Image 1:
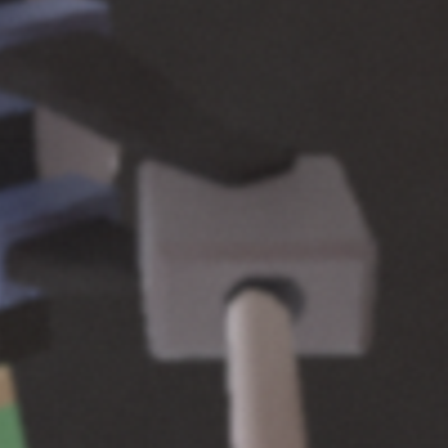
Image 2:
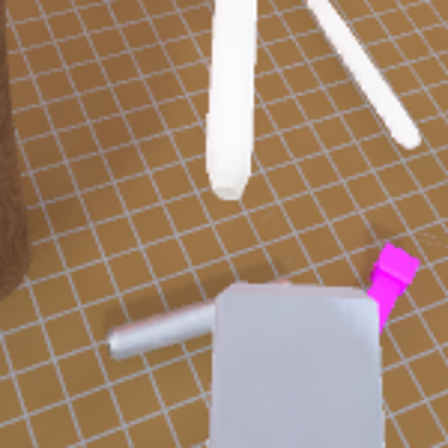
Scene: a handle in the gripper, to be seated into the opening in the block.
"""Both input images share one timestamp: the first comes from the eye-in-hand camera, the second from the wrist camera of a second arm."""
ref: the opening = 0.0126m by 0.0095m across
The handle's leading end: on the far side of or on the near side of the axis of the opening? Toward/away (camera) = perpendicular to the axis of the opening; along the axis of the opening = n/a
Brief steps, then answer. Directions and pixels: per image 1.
Image 1: leading end at (257, 303), opening at (265, 303)
Image 2: leading end at (227, 193), opening at (290, 328)
Let g be the gap along the axis, d the offset away from image 1's camera, and s the offset to the right in image 1
s ≈ -1.0 mm
In image 1 it looks -0.2 mm out along the axis: 0.47 g + 0.88 d = -0.2
In image 2 it looks 17.9 mm out along the axis: 0.94 g - 0.09 d - 0.32 s = 17.9
Solving: g = 17.8 mm, d = -9.7 mm
Answer: Near side

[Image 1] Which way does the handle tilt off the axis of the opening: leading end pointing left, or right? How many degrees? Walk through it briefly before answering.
Leading end at (257, 303)
30 mm back along its center line: (267, 419)
If it were straight, that would be at (286, 418)
The difference has a component of 18.6 px left
At about 8.33 px/mm, that's 18.6 / 8.33 = 2.2 mm
Its rear end leans asin(2.2 / 30) = 4° that way, so its leading end points right
Answer: Right, 4 degrees

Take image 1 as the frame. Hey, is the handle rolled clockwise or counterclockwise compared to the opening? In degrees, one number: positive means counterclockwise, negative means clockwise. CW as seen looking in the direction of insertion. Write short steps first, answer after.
Across its leading end, its midline runs from (240, 297) to (275, 309)
Matched to the opening, that would run from (239, 303) to (276, 303)
So it's rolled about 19° clockwise
Answer: -19

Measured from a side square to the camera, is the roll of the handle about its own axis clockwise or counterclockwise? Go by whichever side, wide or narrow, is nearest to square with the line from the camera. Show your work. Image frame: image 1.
Across its leading end, its midline runs from (240, 297) to (275, 309)
Square to the camera, that would run from (239, 305) to (276, 302)
So it's rolled about 25° clockwise
Answer: Clockwise
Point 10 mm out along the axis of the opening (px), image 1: (273, 335)
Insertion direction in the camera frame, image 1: [-0.07, -0.33, 0.94]
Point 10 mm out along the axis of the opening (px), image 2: (291, 257)
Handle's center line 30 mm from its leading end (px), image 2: (235, 15)
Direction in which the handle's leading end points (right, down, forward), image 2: [-0.07, 0.84, -0.54]
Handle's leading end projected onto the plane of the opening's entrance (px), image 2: (221, 315)
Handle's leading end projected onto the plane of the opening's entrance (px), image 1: (244, 248)

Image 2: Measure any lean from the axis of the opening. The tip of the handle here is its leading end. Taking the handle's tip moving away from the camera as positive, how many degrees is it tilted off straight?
4°

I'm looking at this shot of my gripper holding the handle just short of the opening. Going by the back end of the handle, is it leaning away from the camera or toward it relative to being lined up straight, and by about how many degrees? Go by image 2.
Toward the camera, 4°
